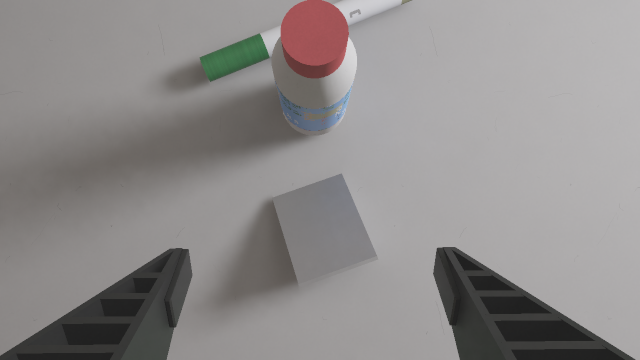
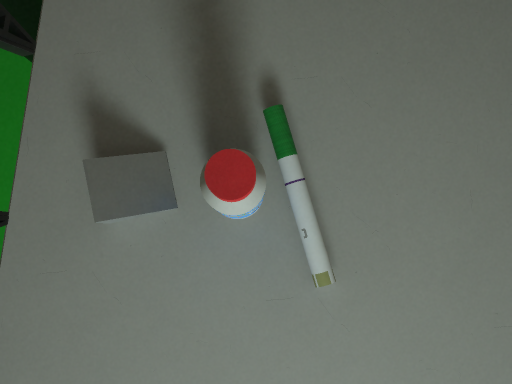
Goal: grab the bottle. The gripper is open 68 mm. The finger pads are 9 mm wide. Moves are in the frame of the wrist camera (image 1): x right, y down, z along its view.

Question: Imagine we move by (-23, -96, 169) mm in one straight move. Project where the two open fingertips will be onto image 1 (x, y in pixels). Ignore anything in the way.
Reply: (223, 60) and (335, 60)

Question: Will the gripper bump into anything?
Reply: Yes

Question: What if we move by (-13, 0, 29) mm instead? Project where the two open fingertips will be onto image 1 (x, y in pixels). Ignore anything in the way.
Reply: (173, 247) and (375, 246)

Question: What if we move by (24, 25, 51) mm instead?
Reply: (289, 306) and (467, 305)
